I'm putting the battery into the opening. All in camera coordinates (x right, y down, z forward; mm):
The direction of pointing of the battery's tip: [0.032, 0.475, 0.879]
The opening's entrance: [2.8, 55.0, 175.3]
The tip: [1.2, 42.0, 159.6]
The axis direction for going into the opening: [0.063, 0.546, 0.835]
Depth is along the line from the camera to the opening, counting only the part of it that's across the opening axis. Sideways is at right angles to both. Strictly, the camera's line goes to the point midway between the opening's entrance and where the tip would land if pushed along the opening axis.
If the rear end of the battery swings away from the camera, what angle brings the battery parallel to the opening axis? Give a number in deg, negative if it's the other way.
+5
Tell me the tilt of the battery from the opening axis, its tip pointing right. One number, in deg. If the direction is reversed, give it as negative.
-1
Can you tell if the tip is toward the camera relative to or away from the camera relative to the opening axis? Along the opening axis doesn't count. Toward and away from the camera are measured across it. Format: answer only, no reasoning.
away
